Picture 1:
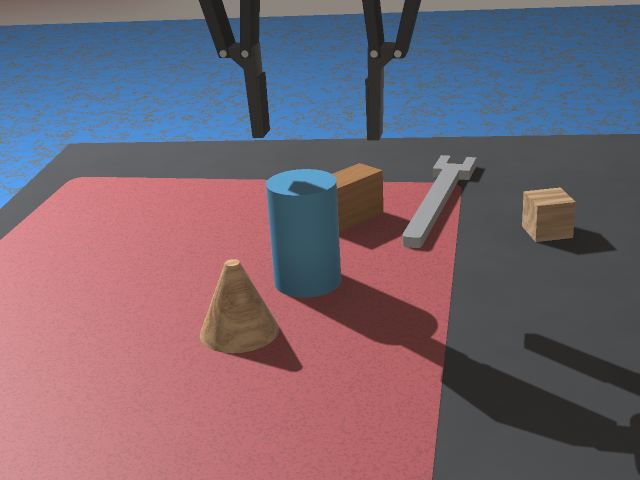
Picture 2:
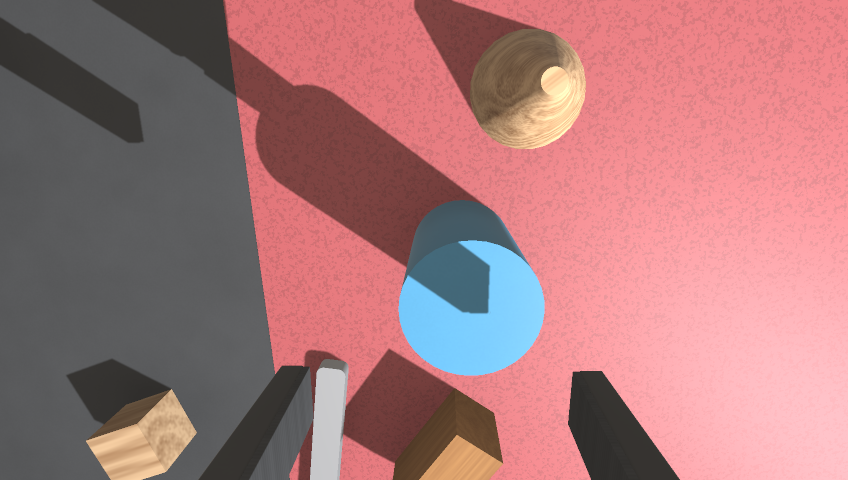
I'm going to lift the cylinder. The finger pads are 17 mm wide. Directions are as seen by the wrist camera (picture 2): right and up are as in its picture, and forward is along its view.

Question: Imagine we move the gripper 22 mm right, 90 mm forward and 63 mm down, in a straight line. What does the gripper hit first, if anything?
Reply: Nothing
